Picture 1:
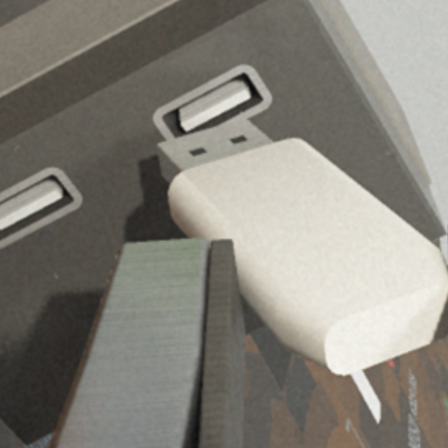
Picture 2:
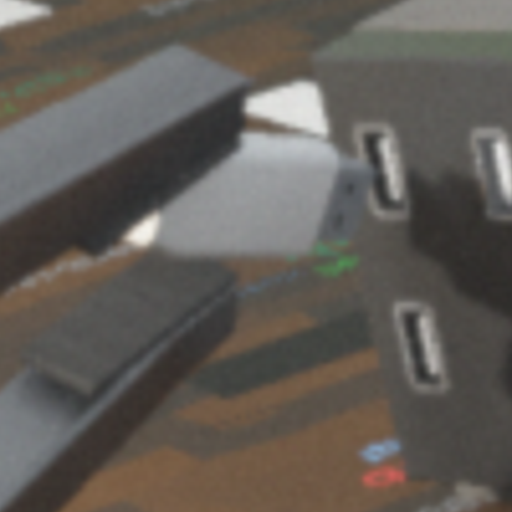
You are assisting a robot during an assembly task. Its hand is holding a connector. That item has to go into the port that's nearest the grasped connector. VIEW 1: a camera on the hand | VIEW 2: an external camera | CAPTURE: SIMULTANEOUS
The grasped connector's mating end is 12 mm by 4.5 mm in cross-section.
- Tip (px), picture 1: (203, 146)
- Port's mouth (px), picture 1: (212, 108)
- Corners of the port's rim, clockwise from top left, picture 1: (159, 116), (245, 70), (265, 100), (180, 145)
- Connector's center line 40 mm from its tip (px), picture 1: (349, 285)
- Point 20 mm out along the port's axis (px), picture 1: (224, 193)
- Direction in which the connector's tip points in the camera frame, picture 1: [-0.43, -0.32, 0.84]
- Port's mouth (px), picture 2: (382, 171)
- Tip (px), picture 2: (354, 199)
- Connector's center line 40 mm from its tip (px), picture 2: (188, 194)
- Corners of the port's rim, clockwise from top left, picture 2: (360, 130), (388, 131), (405, 211), (377, 210)
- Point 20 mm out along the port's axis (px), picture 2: (308, 214)
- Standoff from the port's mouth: 8.1 mm
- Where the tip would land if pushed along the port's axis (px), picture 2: (384, 182)
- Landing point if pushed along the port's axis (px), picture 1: (200, 114)
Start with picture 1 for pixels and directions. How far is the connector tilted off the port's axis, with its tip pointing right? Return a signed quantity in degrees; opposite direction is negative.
-18
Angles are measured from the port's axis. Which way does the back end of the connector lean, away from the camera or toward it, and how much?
Toward the camera, 8 degrees.
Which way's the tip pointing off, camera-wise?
Away from the camera.
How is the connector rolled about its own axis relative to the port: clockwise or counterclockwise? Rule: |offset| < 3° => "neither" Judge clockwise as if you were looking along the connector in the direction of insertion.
Clockwise
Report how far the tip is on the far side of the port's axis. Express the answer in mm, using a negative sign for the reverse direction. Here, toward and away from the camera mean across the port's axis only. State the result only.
0.6
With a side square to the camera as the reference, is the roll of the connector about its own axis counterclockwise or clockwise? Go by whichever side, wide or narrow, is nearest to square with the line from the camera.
Clockwise
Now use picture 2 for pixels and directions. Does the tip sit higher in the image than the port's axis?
No
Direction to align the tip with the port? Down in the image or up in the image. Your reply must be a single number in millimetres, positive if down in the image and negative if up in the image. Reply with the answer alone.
-1.6
